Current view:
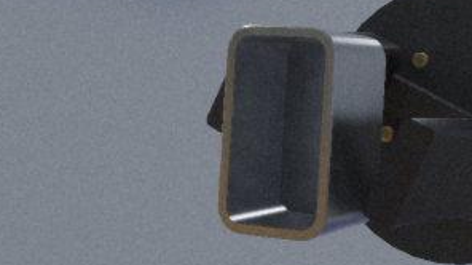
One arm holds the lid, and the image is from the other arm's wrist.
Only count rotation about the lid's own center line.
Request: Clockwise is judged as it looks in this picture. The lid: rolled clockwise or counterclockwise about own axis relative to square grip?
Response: Counterclockwise
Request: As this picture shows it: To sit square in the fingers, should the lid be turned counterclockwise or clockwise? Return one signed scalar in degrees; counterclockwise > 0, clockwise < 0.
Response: -23
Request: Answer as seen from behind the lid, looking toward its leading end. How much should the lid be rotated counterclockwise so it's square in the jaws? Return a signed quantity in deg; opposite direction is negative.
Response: 23
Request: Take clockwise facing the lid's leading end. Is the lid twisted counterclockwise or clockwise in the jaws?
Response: Counterclockwise
